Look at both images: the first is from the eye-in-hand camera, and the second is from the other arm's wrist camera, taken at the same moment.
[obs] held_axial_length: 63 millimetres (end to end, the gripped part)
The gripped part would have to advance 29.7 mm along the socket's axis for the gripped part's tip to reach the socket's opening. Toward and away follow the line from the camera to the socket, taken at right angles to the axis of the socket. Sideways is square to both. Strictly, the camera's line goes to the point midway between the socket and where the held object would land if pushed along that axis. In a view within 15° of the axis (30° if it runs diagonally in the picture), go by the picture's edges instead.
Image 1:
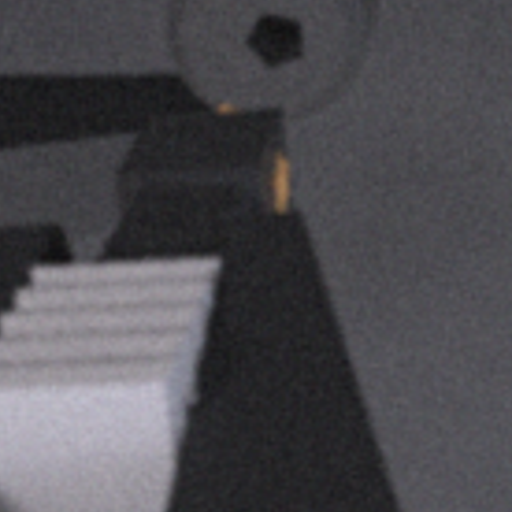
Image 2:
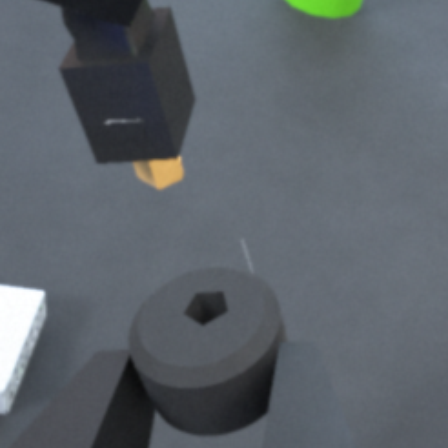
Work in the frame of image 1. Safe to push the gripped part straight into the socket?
Yes. It's lined up and straight, so slide it straight in.
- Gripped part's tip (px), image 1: [236, 128]
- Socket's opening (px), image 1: [276, 40]
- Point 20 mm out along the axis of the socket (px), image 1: [249, 97]
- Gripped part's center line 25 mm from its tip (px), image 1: [189, 230]
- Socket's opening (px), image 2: [206, 306]
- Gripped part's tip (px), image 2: [163, 176]
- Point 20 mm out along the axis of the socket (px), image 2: [179, 224]
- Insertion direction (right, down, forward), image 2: [0.07, 0.75, 0.66]
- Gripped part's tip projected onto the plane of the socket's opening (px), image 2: [206, 305]
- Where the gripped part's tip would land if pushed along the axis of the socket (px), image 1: [278, 39]
